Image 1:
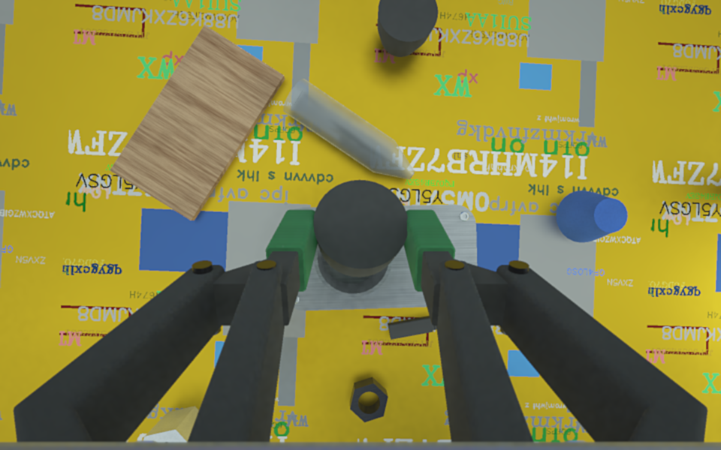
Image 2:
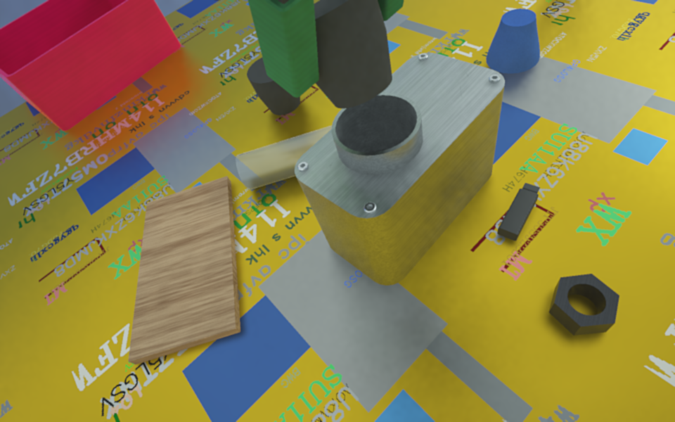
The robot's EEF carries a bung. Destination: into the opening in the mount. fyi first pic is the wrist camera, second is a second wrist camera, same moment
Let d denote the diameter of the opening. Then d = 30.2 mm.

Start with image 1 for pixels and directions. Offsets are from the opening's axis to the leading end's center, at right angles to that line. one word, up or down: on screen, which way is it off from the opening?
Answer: up
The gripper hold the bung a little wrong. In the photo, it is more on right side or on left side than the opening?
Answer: Right side
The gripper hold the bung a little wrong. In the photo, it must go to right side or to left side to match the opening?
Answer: Left side
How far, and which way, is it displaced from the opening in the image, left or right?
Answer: 1 mm right
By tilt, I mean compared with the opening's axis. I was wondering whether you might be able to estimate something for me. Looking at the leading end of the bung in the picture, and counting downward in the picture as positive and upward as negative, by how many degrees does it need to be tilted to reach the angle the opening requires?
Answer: -20.1°
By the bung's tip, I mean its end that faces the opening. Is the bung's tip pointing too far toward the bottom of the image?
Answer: Yes
